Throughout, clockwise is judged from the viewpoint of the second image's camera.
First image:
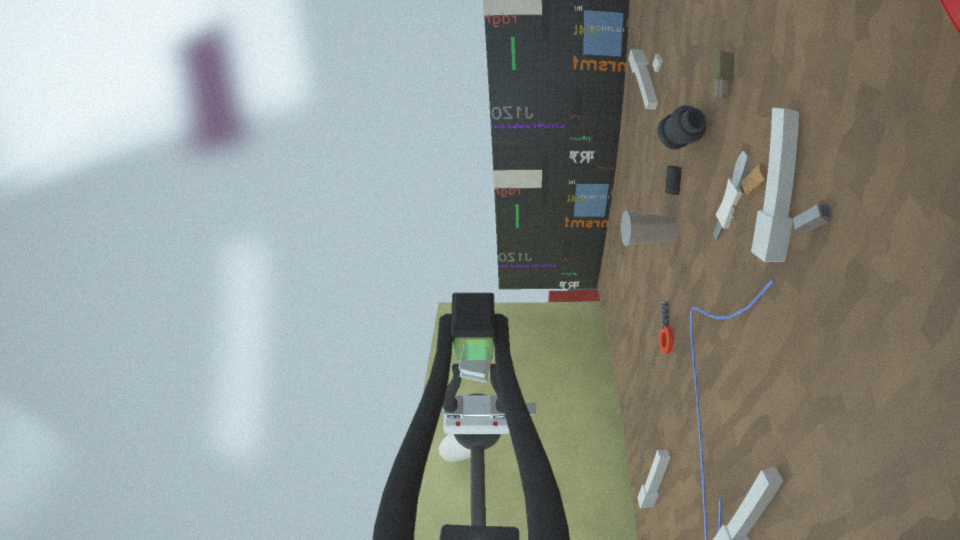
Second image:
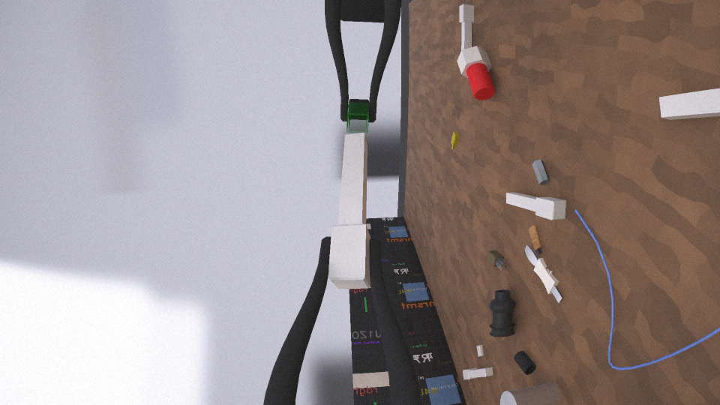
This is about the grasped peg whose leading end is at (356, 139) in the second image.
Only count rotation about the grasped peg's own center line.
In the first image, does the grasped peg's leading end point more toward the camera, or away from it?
Toward
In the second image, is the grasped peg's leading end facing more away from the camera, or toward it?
Away
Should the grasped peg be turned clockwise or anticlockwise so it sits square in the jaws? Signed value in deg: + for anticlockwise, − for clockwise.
-11.7
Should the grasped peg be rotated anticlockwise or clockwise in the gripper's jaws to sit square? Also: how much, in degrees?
11.7° clockwise
